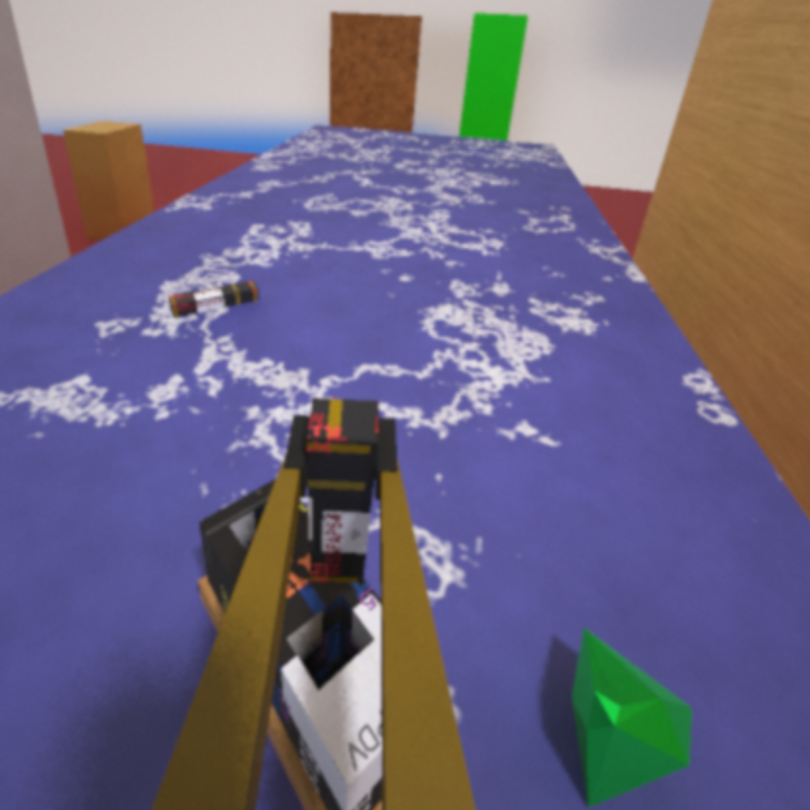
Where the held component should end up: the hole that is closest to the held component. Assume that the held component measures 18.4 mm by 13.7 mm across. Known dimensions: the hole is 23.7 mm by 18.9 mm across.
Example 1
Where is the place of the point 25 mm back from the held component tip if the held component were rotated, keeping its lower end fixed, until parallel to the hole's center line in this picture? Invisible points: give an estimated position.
[339, 514]

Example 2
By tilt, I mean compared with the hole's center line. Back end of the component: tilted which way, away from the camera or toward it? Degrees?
Toward the camera, 9°

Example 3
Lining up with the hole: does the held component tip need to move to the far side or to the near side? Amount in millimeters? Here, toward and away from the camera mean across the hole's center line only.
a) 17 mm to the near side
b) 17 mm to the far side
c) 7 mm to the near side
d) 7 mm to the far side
a

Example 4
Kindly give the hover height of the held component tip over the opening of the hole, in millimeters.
15

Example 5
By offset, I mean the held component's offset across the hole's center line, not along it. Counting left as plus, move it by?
2 mm

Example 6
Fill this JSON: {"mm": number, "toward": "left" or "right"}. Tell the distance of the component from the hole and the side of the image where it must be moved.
{"mm": 2, "toward": "left"}

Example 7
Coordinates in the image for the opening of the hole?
[331, 639]

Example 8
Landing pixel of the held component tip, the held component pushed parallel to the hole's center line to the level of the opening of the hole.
[337, 588]

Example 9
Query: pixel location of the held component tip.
[337, 562]

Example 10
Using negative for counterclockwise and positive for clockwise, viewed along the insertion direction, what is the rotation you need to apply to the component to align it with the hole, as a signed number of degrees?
-40°

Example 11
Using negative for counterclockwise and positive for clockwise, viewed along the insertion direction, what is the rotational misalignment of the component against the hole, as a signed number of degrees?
+40°

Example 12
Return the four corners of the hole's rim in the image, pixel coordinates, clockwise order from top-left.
[286, 638], [342, 594], [375, 639], [318, 691]
